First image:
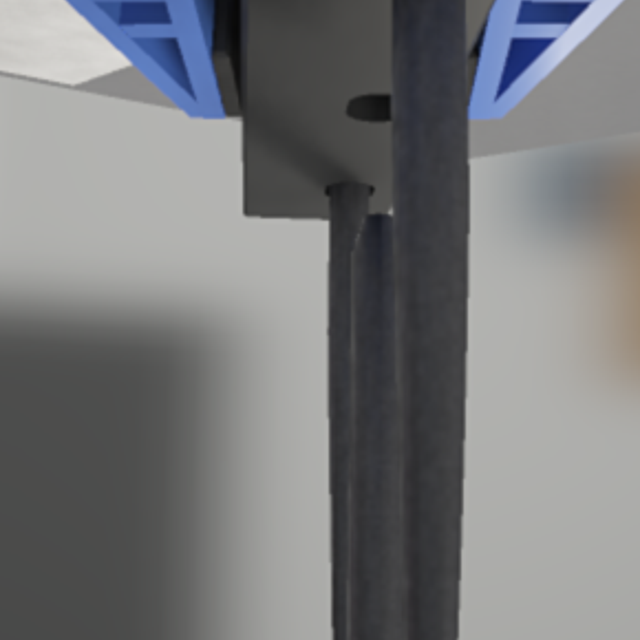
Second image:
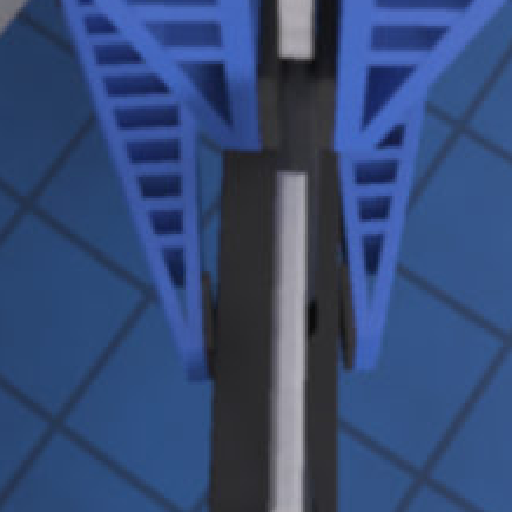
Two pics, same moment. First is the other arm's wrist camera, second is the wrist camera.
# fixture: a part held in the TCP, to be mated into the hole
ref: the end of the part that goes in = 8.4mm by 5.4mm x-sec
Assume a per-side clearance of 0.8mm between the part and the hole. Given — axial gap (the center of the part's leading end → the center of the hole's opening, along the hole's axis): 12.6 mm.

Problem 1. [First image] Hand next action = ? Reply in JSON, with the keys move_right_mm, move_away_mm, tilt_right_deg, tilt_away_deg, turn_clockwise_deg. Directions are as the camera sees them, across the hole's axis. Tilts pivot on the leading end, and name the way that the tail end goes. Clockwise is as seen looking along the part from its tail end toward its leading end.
{"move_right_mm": -0.1, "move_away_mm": 0.5, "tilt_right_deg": 0, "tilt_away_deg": 0, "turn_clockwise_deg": 0}

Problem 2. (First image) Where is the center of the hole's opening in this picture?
(378, 108)

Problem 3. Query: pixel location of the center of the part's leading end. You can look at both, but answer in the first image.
(378, 218)

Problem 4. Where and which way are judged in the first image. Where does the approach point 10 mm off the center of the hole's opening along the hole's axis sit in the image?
(377, 196)

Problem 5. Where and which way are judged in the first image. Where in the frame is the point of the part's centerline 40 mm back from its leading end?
(376, 598)

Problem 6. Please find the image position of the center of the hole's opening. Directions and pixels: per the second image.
(298, 315)

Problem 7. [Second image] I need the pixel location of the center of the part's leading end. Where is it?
(298, 291)

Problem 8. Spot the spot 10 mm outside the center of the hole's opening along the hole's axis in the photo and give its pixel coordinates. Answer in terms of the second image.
(298, 298)

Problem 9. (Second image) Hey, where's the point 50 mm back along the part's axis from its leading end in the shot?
(298, 175)

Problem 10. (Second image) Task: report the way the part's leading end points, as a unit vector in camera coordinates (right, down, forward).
[-0.03, 0.48, 0.88]

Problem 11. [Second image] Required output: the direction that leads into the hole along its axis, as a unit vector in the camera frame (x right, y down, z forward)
[-0.02, 0.48, 0.88]

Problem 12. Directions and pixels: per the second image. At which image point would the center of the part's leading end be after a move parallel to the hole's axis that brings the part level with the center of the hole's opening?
(298, 312)

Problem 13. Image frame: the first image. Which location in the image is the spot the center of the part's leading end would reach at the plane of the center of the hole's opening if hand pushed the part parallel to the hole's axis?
(378, 107)
